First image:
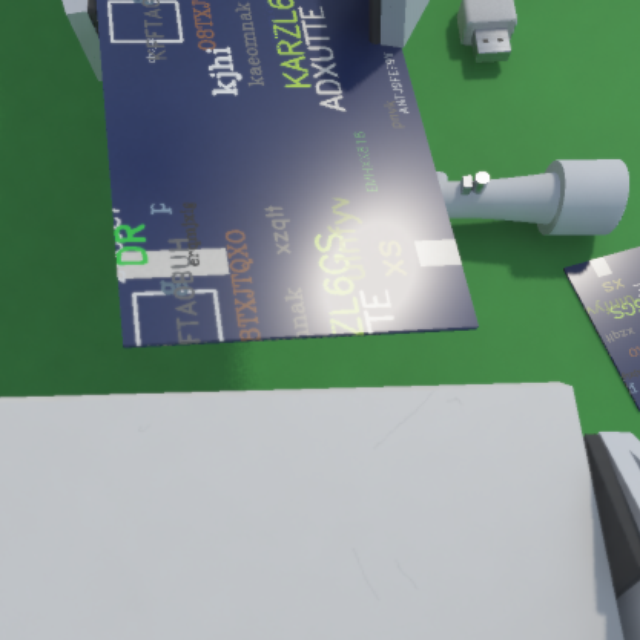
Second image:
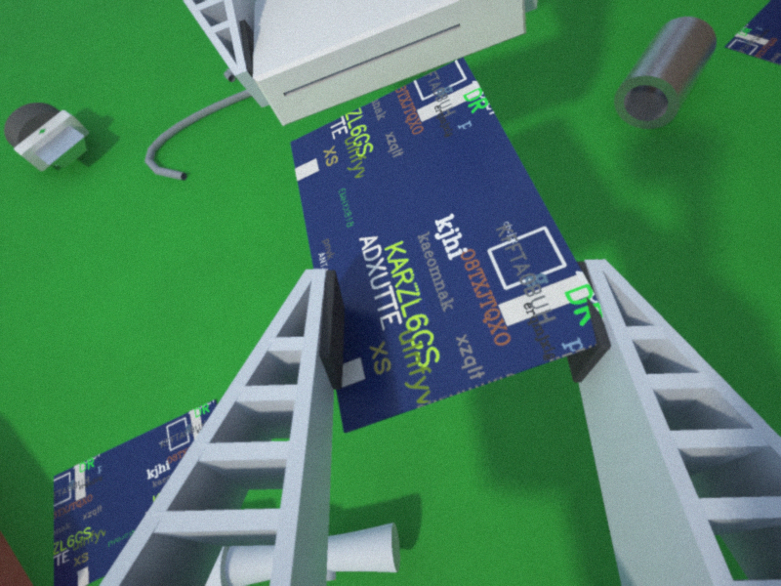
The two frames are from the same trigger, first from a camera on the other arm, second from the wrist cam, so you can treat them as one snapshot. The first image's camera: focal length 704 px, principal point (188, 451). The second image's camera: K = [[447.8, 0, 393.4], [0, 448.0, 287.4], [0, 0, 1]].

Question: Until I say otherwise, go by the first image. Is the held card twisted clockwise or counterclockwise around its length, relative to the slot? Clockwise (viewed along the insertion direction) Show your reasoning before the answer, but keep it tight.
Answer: Across its tip, its midline runs from (132, 347) to (469, 329)
Matched to the slot, that would run from (133, 352) to (473, 323)
So it's rolled about 4° counterclockwise
Final answer: Counterclockwise
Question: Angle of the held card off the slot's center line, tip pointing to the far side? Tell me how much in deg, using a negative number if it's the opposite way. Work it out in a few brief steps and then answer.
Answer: Tip at (305, 338)
50 mm back along its center line: (259, 84)
If it were straight, that would be at (281, 67)
The difference has a component of 11.7 px to the far side
At about 4.55 px/mm, that's 11.7 / 4.55 = 2.6 mm
Its tail end leans asin(2.6 / 50) = 3° that way, so its tip points to the near side
Final answer: -3
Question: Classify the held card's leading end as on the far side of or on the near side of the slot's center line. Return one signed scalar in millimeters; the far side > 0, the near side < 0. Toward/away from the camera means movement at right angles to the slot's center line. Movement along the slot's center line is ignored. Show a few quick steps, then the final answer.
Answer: The first image: tip at (305, 338), slot at (304, 406)
The second image: tip at (373, 101), slot at (369, 61)
Let g be the gap along the axis, d the offset away from the first image's camera, and s the offset to the right in the first image
s ≈ 1.0 mm
In the first image it looks 10.1 mm out along the axis: 0.94 g - 0.33 d = 10.1
In the second image it looks 10.1 mm out along the axis: 0.5 g + 0.86 d - 0.08 s = 10.1
Solving: g = 12.4 mm, d = 4.6 mm
Final answer: 4.6
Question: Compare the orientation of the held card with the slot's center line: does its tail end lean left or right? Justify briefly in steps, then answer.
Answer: Tip at (305, 338)
50 mm back along its center line: (259, 84)
If it were straight, that would be at (281, 67)
The difference has a component of 22.8 px left
At about 5.96 px/mm, that's 22.8 / 5.96 = 3.8 mm
Its tail end leans asin(3.8 / 50) = 4° that way, so its tip points right
Final answer: Left
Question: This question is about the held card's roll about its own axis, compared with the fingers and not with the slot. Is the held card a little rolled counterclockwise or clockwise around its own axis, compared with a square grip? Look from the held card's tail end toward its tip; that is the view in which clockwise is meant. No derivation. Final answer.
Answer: Counterclockwise
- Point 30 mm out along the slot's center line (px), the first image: (288, 218)
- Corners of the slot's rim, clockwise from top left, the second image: (285, 92), (456, 24), (457, 29), (288, 95)
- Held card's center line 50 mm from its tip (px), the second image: (421, 238)
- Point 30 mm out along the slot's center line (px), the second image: (384, 126)
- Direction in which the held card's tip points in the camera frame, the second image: [-0.24, -0.83, 0.50]
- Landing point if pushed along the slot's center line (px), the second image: (368, 77)
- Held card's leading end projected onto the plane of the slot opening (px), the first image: (312, 416)
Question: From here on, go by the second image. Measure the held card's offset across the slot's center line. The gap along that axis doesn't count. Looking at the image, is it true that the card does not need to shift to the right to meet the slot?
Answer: No
